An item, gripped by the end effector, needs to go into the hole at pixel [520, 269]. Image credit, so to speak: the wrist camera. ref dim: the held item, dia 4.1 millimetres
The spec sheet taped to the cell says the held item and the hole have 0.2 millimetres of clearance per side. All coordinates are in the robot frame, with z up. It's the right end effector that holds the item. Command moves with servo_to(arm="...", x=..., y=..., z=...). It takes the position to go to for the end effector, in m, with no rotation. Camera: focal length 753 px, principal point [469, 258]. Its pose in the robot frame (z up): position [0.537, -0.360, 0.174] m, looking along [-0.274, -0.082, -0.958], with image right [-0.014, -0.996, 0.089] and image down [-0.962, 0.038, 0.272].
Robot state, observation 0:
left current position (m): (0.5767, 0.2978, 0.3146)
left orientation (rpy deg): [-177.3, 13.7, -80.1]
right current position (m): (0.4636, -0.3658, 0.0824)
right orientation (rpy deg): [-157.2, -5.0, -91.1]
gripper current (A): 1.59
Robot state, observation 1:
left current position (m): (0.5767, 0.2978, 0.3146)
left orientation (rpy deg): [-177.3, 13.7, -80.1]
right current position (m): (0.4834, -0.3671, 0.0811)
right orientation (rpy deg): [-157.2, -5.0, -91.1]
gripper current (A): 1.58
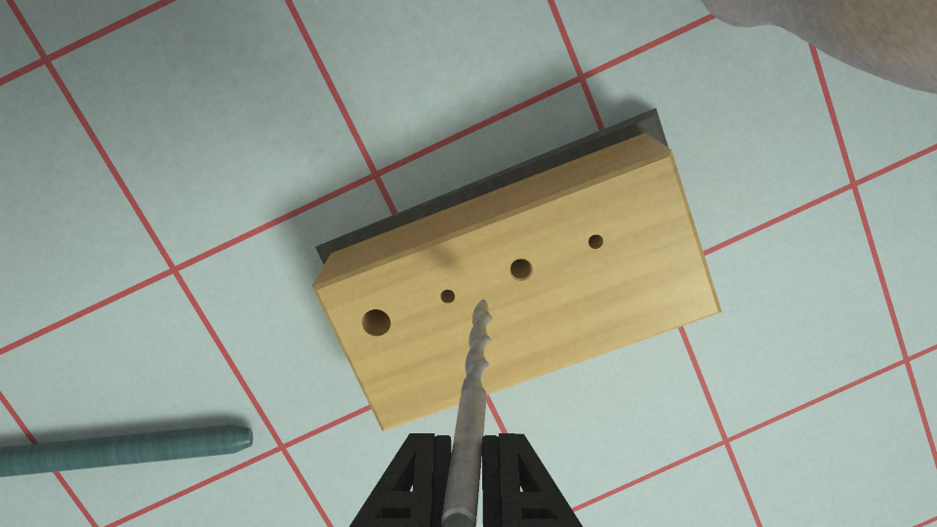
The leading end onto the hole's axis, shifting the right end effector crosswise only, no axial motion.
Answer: servo_to(arm="right", x=0.4878, y=-0.3752, z=0.0820)
